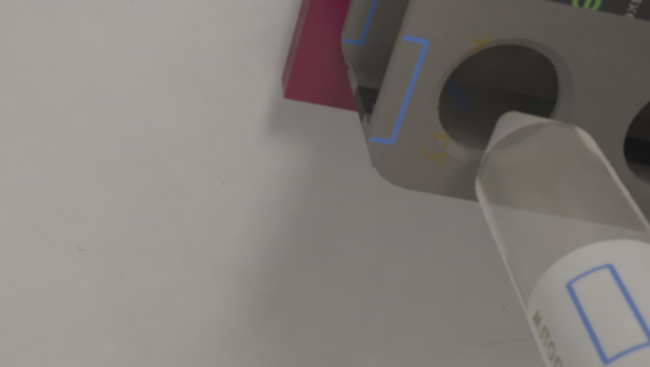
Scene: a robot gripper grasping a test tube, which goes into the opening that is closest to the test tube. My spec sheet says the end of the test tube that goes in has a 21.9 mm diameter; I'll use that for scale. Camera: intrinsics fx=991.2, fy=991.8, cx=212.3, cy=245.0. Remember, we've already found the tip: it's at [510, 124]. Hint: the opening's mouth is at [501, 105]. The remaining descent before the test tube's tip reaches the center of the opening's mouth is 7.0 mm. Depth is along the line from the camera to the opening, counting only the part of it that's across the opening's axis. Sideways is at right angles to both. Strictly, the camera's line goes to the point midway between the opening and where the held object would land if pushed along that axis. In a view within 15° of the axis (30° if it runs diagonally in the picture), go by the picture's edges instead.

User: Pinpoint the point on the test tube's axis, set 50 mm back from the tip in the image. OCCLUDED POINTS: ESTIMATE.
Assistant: [593, 280]

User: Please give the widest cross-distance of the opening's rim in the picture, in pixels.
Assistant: 129 px

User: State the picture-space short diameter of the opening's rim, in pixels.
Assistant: 105 px

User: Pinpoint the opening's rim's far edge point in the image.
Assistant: [525, 150]

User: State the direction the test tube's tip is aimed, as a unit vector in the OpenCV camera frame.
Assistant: [0.00, -0.57, 0.82]

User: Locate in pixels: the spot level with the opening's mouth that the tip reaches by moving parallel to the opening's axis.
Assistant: [502, 107]

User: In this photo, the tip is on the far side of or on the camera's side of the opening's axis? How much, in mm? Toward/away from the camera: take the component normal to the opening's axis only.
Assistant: far side, 0.6 mm

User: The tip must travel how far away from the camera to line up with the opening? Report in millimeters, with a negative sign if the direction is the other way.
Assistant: -0.6

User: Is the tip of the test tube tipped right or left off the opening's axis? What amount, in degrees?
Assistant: 0°
